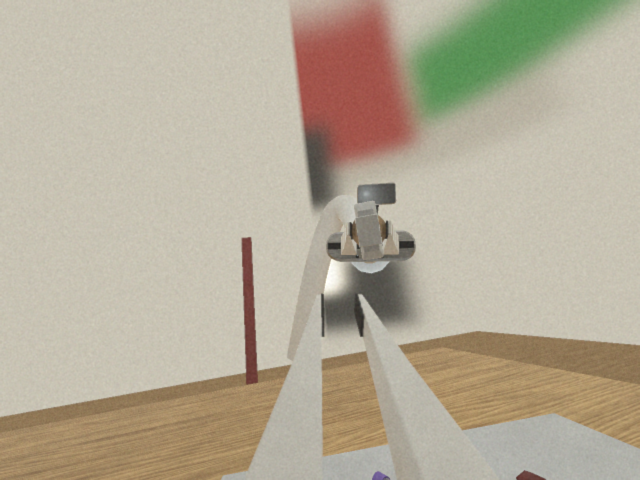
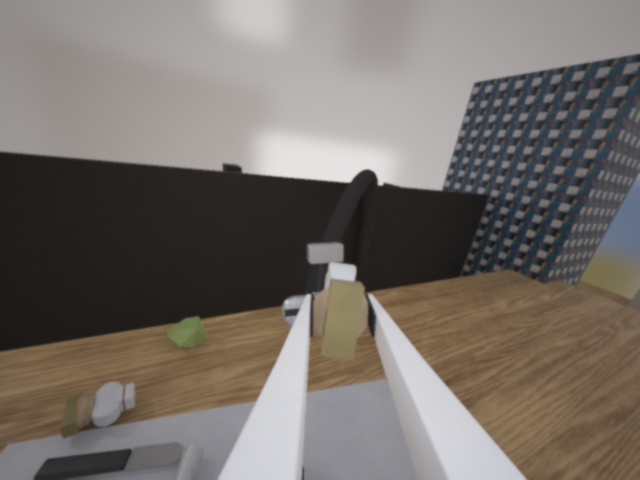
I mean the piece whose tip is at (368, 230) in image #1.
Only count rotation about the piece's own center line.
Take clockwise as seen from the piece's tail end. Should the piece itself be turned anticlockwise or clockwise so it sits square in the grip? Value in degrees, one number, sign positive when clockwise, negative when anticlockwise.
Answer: -8
